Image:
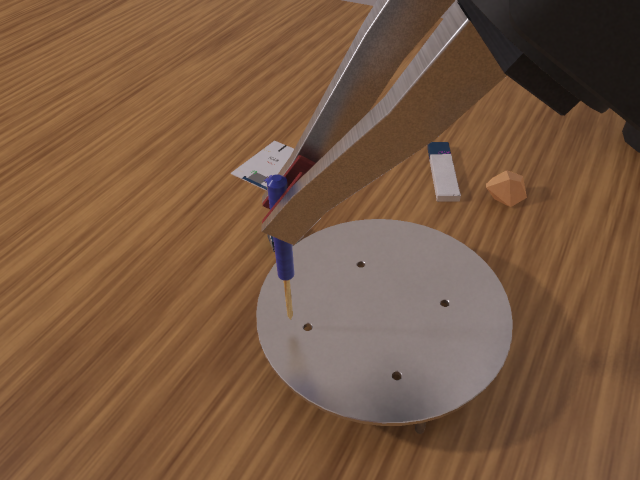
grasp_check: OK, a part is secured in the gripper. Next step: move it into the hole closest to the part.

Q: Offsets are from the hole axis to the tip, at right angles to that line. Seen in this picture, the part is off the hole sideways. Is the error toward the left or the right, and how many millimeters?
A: Toward the left, 8.6 mm
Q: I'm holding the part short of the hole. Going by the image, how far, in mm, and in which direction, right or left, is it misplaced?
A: 8.6 mm, left
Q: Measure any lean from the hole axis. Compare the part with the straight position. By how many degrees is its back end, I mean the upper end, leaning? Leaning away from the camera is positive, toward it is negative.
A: -5°
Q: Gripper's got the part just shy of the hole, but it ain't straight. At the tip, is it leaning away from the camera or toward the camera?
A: Away
